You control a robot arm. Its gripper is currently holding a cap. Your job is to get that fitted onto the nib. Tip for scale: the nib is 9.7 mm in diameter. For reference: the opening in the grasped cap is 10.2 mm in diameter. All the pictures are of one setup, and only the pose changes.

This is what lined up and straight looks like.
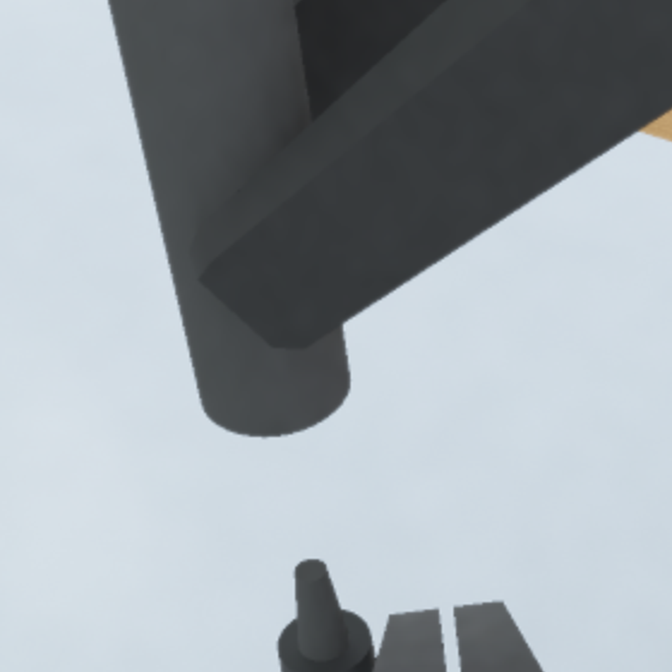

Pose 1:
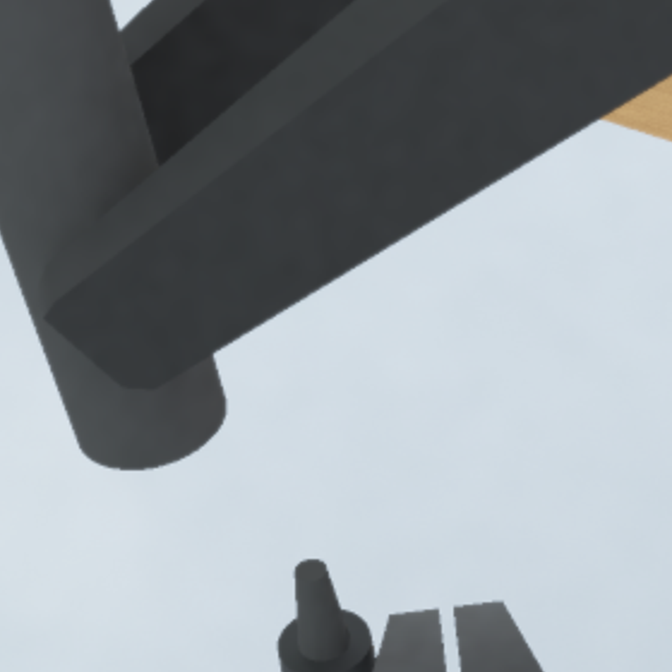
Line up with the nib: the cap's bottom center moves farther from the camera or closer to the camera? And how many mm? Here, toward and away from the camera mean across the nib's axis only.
Farther, 0.4 mm
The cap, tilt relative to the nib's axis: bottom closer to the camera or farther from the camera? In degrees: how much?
Closer, 1 degree
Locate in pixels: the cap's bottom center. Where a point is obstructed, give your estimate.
[152, 422]
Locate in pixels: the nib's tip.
[310, 570]
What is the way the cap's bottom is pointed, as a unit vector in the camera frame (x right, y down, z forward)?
[0.12, 0.72, 0.68]
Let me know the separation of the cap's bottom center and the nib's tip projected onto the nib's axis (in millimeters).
19.9 mm

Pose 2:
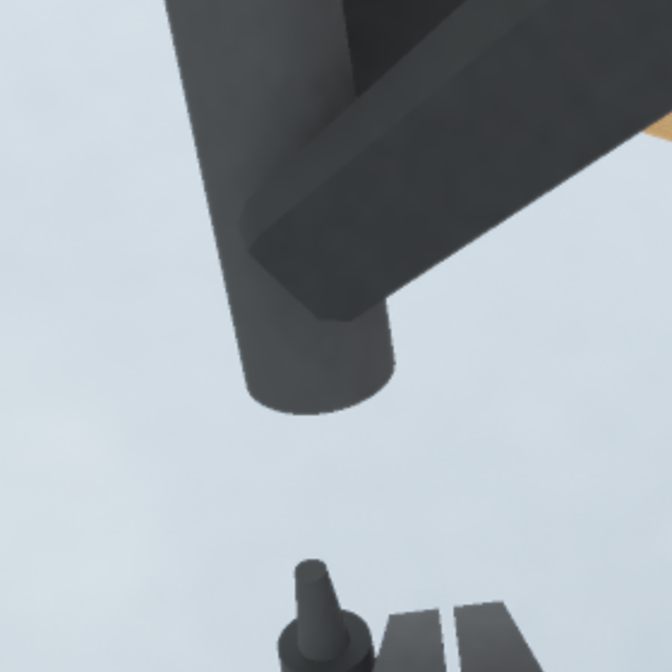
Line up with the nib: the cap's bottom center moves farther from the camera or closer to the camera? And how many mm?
Closer, 0.4 mm
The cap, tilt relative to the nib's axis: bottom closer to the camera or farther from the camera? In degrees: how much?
Closer, 6 degrees
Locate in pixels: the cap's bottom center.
[321, 375]
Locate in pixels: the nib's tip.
[310, 570]
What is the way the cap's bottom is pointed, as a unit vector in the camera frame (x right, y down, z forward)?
[0.10, 0.79, 0.61]
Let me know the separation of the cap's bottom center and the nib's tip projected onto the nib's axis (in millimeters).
20.6 mm

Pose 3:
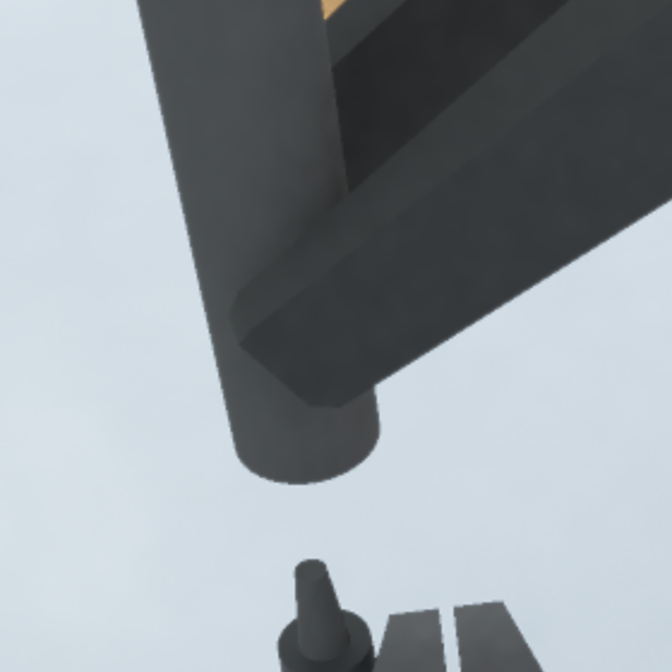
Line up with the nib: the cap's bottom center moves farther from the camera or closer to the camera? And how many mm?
Closer, 0.2 mm
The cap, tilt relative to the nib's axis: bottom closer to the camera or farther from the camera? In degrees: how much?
Farther, 2 degrees
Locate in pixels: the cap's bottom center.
[307, 436]
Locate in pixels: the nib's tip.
[310, 570]
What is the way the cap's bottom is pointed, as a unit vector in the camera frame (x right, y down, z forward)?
[0.06, 0.71, 0.71]
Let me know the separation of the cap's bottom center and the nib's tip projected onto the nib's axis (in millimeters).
14.8 mm

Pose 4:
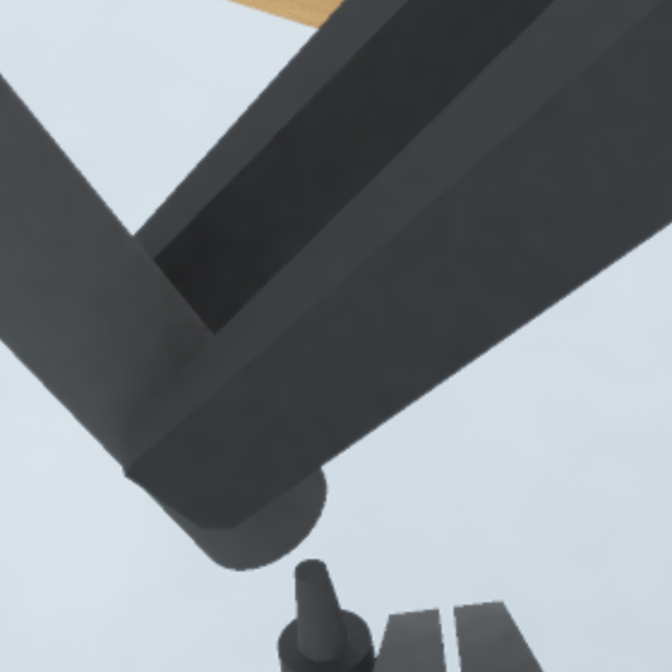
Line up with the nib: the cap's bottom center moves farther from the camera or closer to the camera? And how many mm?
Farther, 0.3 mm
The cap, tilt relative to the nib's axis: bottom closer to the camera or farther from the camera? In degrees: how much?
Farther, 6 degrees
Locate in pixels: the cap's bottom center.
[265, 512]
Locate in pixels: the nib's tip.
[310, 570]
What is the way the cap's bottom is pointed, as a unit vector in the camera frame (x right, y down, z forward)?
[0.40, 0.54, 0.74]
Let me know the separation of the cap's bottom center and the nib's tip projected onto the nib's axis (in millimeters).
8.0 mm

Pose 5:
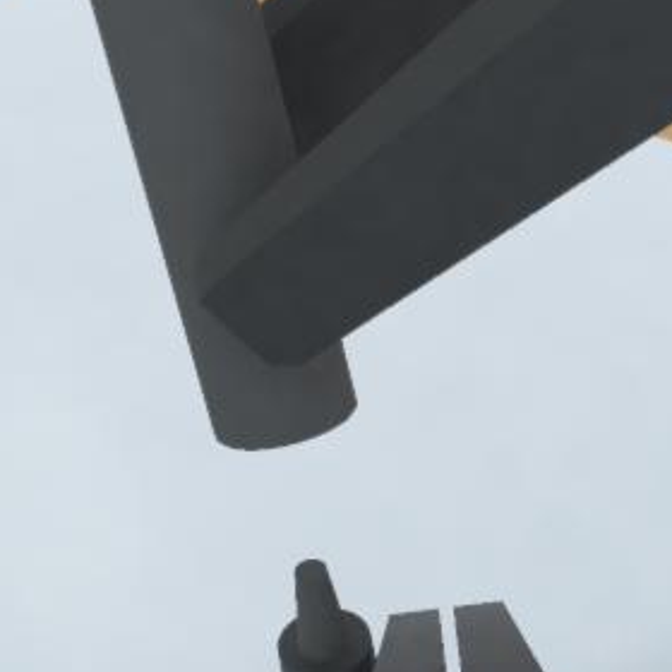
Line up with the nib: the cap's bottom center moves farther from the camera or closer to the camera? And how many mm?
Closer, 1.8 mm
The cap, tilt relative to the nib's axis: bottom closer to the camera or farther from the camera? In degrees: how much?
Closer, 19 degrees
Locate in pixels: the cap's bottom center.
[287, 421]
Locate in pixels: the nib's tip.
[310, 570]
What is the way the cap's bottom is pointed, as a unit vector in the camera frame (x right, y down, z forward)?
[0.20, 0.89, 0.42]
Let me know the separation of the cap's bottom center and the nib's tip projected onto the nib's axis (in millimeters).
15.5 mm

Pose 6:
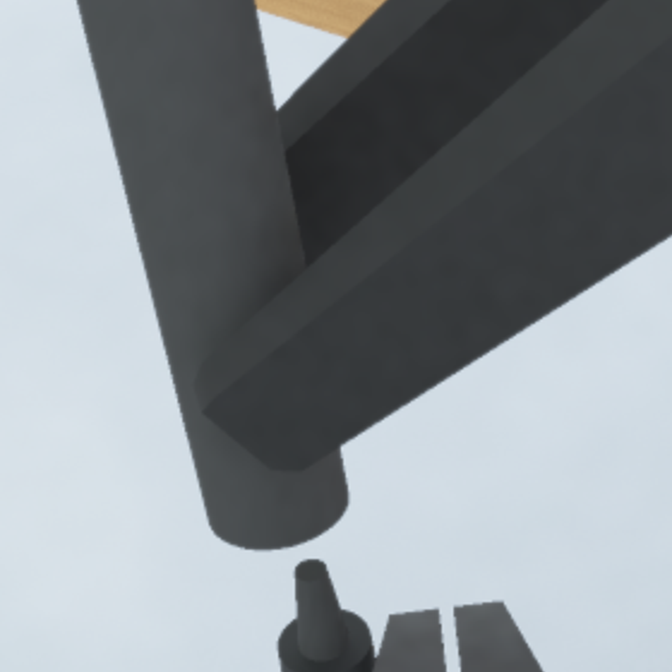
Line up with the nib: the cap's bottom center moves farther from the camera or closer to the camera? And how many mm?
Farther, 0.1 mm
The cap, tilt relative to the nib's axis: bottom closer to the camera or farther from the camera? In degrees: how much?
Closer, 7 degrees
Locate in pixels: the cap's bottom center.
[279, 509]
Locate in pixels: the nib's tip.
[310, 570]
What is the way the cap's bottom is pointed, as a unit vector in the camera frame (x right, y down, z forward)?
[0.11, 0.80, 0.59]
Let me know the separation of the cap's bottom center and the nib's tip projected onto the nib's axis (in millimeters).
7.8 mm

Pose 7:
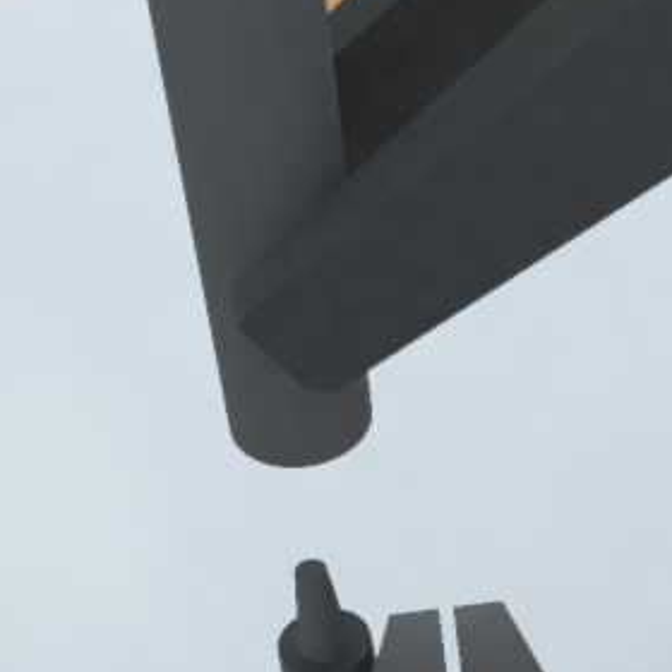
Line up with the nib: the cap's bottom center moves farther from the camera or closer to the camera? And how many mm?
Closer, 4.0 mm
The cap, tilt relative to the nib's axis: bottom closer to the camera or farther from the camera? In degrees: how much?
Farther, 3 degrees
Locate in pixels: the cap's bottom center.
[301, 421]
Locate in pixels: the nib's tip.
[310, 570]
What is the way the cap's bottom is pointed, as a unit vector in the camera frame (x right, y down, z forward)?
[0.04, 0.70, 0.71]
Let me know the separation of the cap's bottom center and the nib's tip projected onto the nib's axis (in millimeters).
13.4 mm
